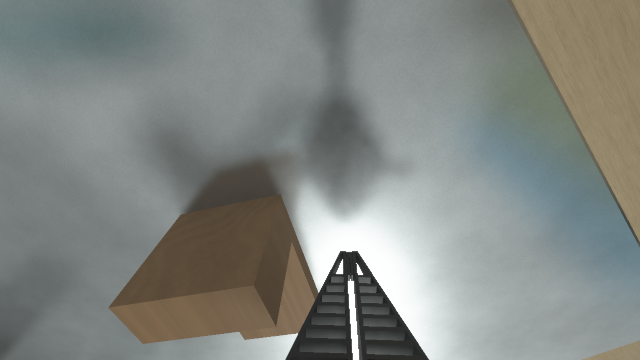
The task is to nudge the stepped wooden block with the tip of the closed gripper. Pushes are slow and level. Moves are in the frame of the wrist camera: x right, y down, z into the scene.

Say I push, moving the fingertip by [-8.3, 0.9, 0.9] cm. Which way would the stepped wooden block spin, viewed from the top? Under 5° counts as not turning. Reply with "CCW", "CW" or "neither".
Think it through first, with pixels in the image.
The push goes from [348, 254] to [198, 266].
In the image, it goes mostly left.
The center of mass is at [240, 273]. Projected to the push's height, it's at [244, 263].
The push's line passes through the center of mass.
Pushing left, through the center of mass, slides it with almost no turn.
Answer: neither
